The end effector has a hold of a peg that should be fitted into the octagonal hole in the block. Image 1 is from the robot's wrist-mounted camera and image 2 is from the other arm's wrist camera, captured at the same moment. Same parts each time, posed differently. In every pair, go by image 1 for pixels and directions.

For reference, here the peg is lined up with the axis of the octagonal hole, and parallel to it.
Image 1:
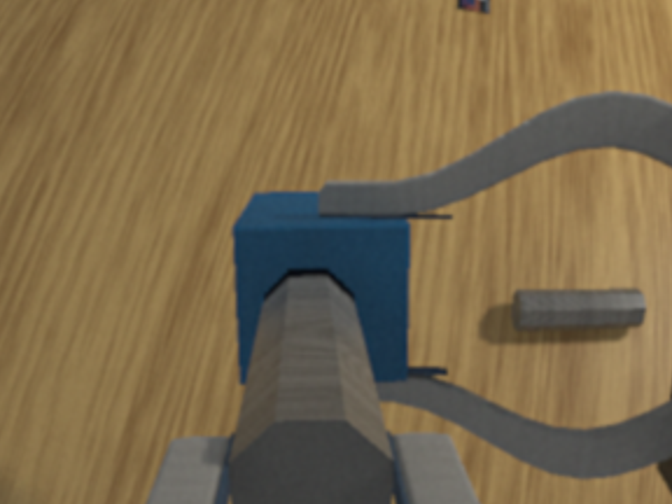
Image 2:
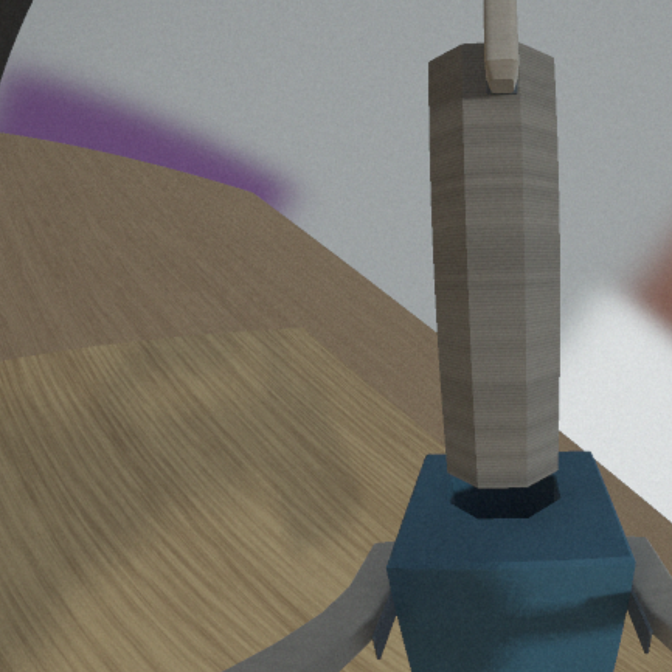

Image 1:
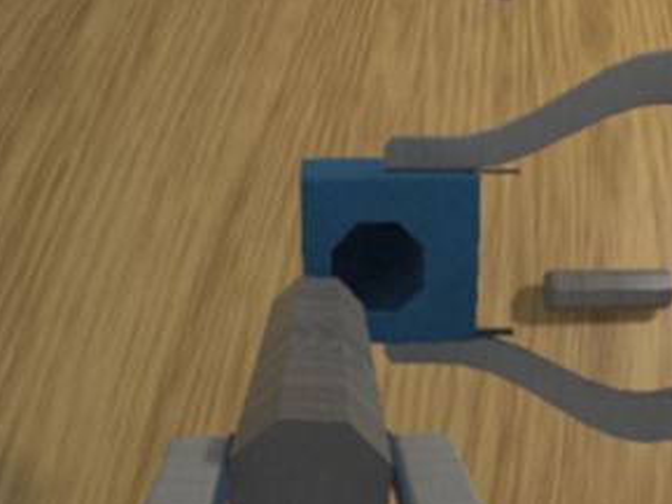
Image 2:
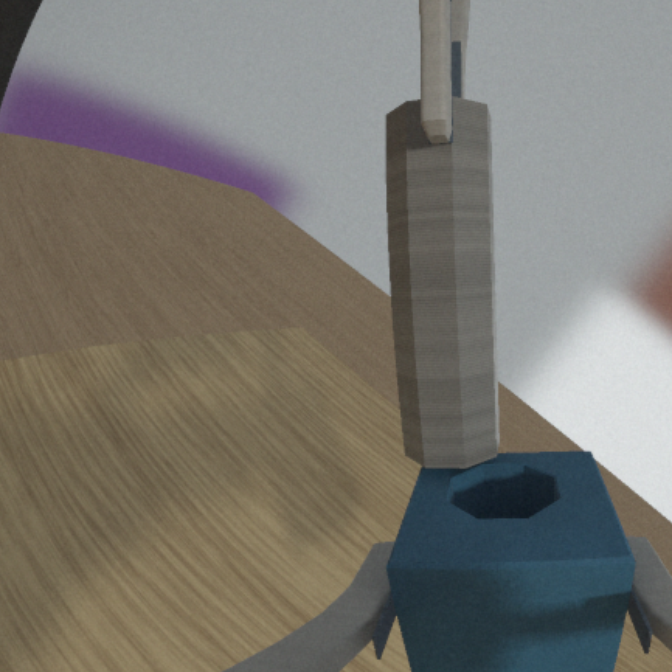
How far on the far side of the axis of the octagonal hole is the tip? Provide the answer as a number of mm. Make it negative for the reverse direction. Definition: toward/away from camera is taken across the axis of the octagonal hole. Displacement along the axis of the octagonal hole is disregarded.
7.7
